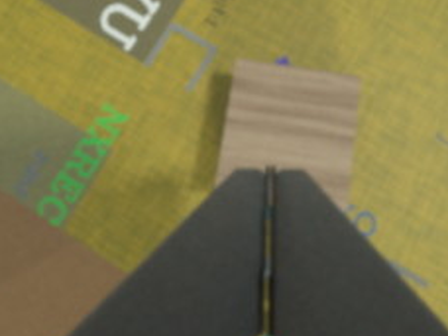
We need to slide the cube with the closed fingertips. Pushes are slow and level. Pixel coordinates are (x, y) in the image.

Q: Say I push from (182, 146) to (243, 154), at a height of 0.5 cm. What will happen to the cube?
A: It slides, and turns counterclockwise by about 30° (seen from above).

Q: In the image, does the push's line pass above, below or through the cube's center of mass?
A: Below it

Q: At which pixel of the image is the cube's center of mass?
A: (288, 135)

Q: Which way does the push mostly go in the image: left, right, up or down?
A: right
